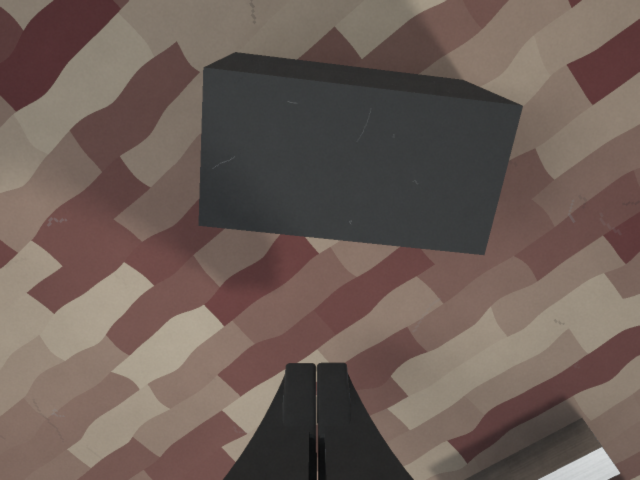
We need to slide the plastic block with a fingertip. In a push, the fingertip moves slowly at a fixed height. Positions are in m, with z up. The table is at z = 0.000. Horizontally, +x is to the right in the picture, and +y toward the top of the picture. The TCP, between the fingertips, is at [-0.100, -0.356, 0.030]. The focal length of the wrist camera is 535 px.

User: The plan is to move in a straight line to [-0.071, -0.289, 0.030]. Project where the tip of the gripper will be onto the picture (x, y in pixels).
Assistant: [443, 143]

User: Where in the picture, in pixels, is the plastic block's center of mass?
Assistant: [347, 143]

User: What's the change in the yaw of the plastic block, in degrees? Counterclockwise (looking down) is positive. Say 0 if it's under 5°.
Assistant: 43

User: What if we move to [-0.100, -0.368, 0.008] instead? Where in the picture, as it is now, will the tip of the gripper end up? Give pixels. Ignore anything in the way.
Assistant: [316, 373]
